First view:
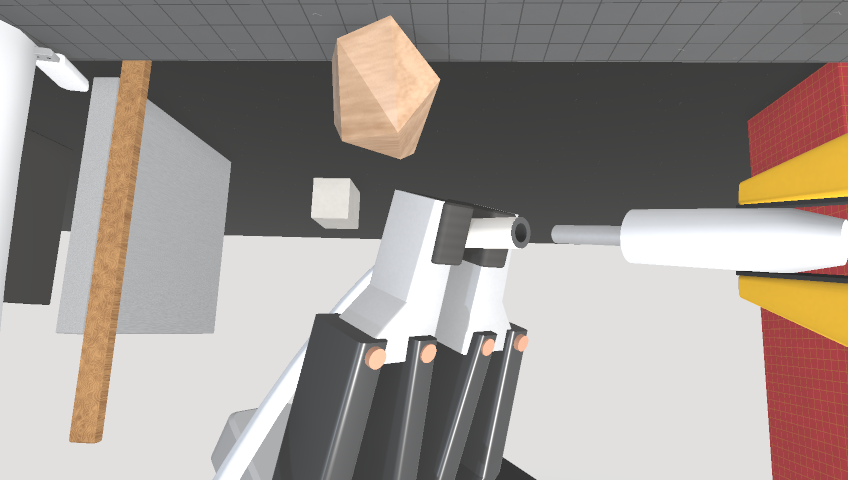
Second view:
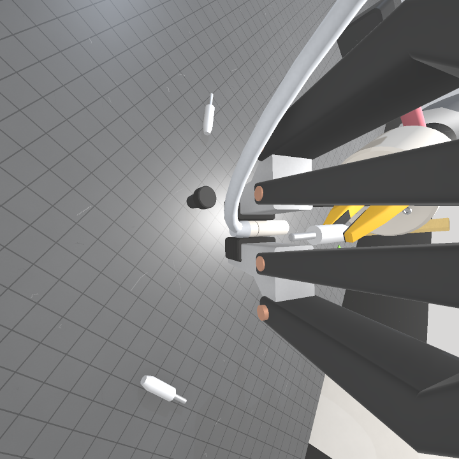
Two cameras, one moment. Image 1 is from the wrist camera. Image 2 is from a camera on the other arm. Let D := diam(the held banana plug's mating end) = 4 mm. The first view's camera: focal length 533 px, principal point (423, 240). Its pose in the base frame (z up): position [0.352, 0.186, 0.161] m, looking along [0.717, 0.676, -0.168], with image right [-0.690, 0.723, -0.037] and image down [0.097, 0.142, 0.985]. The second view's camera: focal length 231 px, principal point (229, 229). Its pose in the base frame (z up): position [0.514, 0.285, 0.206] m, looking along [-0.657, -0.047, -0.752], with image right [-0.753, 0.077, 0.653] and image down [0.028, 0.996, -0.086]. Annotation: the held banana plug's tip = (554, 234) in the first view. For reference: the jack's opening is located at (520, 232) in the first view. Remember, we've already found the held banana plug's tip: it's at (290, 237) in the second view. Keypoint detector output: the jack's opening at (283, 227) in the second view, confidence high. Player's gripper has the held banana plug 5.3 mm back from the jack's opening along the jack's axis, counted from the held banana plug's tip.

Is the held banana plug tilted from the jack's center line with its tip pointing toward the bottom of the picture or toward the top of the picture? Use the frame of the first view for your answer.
Up
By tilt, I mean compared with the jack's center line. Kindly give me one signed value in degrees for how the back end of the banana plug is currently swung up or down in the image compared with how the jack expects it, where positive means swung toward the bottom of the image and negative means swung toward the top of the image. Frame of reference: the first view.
+2°
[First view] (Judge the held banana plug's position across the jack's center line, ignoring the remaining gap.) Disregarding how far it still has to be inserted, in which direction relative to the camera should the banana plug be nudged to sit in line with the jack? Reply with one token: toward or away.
toward
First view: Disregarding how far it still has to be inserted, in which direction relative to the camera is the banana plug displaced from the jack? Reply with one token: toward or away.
away
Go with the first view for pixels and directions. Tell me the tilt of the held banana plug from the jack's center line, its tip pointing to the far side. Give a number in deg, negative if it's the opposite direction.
1
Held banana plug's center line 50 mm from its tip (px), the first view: (837, 242)
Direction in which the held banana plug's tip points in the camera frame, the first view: [-0.67, -0.03, 0.74]
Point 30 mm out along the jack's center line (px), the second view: (319, 225)
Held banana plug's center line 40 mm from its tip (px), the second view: (337, 233)
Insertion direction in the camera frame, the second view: [-0.81, 0.04, -0.58]
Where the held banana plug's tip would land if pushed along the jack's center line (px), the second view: (283, 238)
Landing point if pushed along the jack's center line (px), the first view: (534, 234)
